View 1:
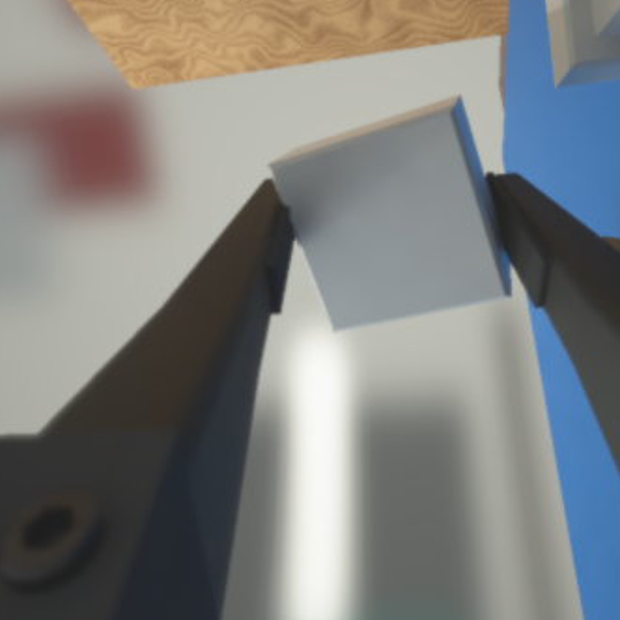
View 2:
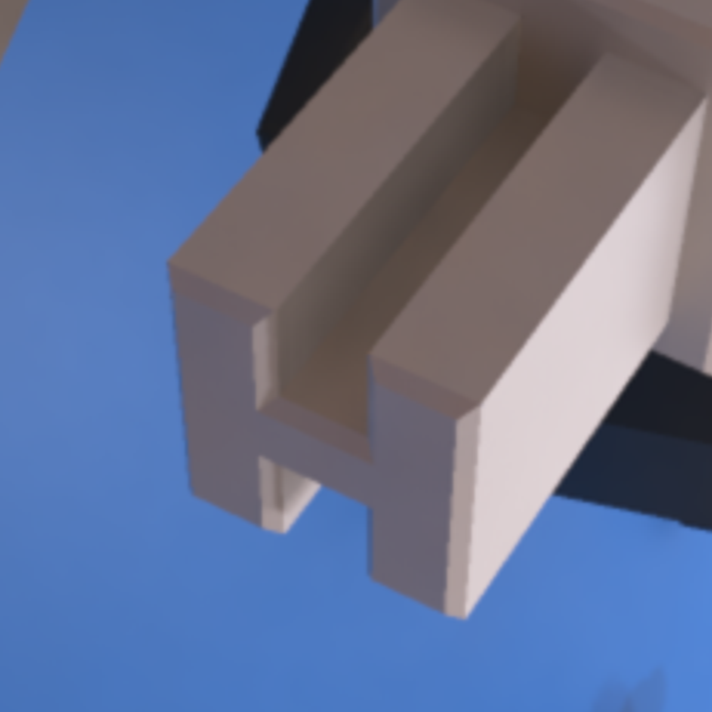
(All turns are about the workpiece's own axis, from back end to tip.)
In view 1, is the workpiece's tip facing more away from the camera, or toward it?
away
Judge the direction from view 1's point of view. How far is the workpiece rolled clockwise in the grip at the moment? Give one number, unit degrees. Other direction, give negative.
-19
